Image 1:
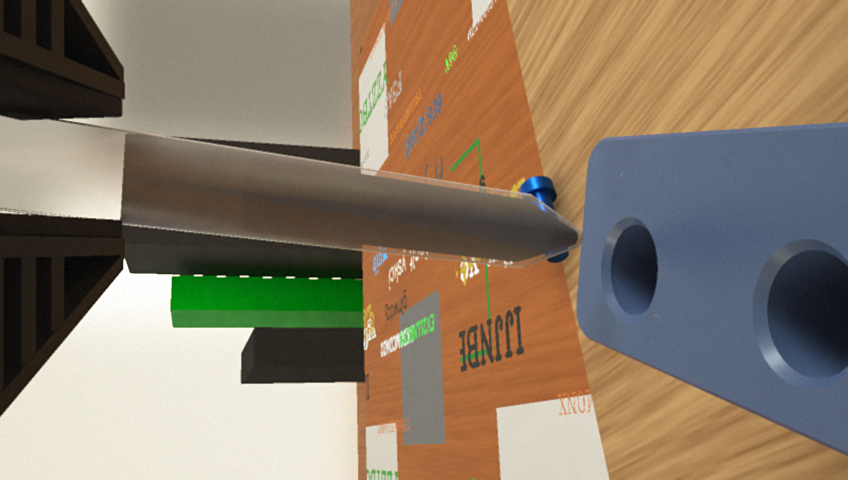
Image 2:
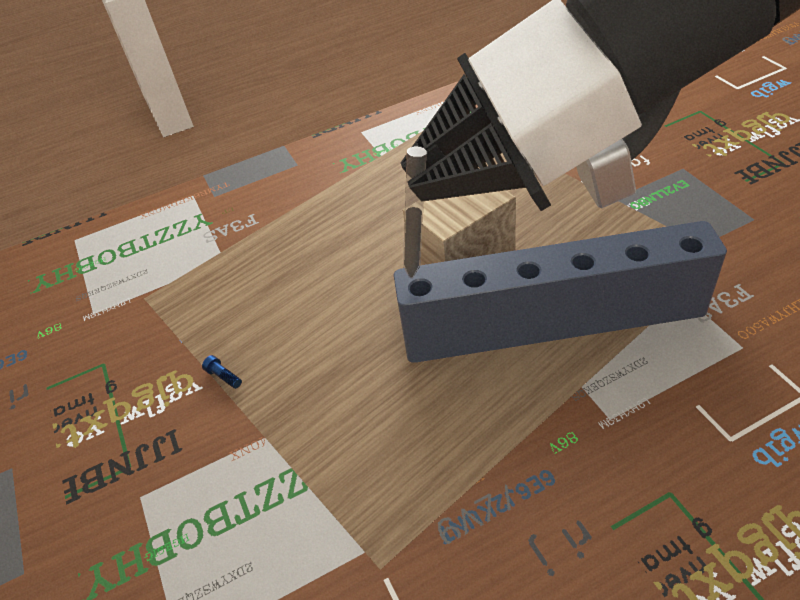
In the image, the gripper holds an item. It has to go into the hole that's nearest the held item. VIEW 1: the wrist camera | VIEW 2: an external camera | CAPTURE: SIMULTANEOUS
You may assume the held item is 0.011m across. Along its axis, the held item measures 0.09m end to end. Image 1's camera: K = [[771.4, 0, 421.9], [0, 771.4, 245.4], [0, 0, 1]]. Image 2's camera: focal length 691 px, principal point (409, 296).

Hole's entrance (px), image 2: (420, 287)
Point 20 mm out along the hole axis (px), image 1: (502, 266)
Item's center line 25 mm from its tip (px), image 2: (412, 245)
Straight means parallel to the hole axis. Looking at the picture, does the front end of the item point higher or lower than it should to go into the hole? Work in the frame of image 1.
lower
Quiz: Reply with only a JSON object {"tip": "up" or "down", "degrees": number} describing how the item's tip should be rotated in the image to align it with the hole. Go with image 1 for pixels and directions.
{"tip": "up", "degrees": 4.2}
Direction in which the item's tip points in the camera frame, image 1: [0.90, 0.11, 0.42]
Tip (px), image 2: (410, 277)
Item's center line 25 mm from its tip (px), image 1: (430, 218)
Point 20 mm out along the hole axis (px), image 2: (417, 265)
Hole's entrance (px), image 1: (627, 269)
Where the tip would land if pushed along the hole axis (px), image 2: (411, 283)
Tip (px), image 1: (577, 238)
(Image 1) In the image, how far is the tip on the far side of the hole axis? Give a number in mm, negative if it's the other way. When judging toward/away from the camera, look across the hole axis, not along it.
4.4
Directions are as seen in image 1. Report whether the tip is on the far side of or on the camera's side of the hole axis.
Far side
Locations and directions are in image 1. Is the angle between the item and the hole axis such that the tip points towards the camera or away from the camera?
Away
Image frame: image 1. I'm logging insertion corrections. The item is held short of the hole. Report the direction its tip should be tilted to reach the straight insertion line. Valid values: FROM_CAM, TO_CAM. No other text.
TO_CAM
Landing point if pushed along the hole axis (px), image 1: (613, 239)
